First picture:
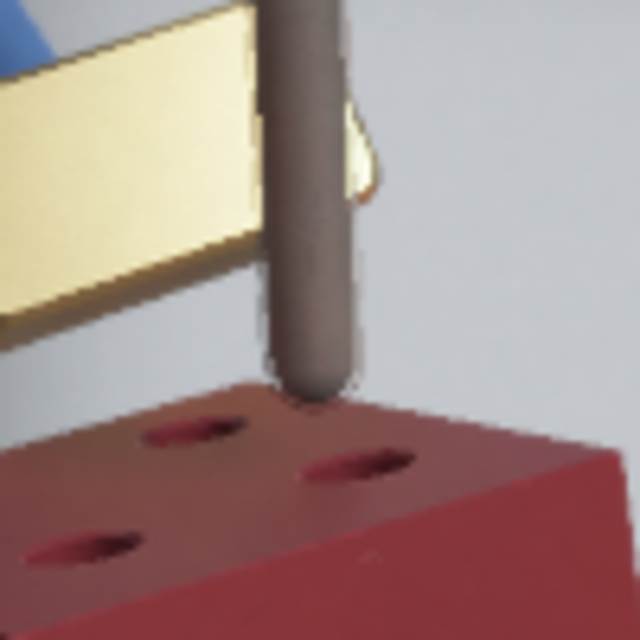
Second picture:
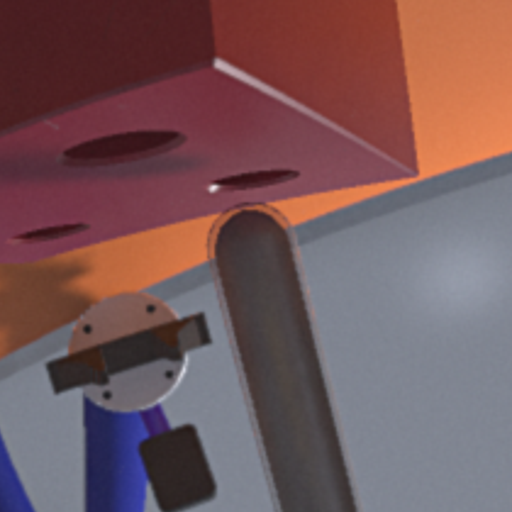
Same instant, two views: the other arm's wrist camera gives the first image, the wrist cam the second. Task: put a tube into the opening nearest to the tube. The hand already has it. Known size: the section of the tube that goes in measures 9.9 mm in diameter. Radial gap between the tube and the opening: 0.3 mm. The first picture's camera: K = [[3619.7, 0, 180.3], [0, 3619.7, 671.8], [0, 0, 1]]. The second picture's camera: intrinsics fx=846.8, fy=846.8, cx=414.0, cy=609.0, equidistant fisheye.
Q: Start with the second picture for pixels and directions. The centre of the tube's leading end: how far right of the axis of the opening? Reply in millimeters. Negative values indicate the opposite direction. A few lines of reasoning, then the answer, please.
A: Tip at (241, 204), opening at (252, 180)
Gap along the axis ≈ 4.1 mm
Pushed straight in, it lands at (236, 169)
Its miss has a component of 14.1 px left
Scale that way ≈ 8.75 px/mm
Offset = 14.1 / 8.75 = 1.6 mm
So: -1.6
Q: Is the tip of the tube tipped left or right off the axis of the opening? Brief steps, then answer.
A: Tip at (241, 204)
30 mm back along its center line: (306, 460)
If it were straight, that would be at (279, 466)
The difference has a component of 27.5 px right
At about 8.82 px/mm, that's 27.5 / 8.82 = 3.1 mm
Its tail end leans asin(3.1 / 30) = 6° that way, so its tip points left
So: Left
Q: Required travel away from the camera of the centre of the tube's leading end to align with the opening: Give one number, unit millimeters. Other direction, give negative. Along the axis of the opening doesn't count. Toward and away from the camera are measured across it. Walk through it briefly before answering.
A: The second picture: tip at (241, 204), opening at (252, 180)
The first picture: tip at (315, 410), opening at (355, 466)
Let g be the gap along the axis, d the offset away from the second picture's camera, and s the offset to the right in the second picture
s ≈ -1.6 mm
In the second picture it looks 2.5 mm out along the axis: 0.98 g + 0.18 d = 2.5
In the first picture it looks 5.9 mm out along the axis: 0.97 g - 0.23 d + 0.04 s = 5.9
Solving: g = 4.1 mm, d = -8.5 mm
So: +8.5
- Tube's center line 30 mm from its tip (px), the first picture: (301, 98)
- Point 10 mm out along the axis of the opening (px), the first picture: (340, 363)
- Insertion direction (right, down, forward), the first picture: [0.16, 0.95, 0.28]
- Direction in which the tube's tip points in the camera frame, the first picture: [0.05, 0.96, 0.26]
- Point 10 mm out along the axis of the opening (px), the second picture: (262, 260)
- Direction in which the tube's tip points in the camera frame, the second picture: [-0.22, -0.91, -0.35]
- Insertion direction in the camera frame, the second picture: [-0.12, -0.93, -0.34]
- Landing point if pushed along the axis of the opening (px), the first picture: (321, 451)
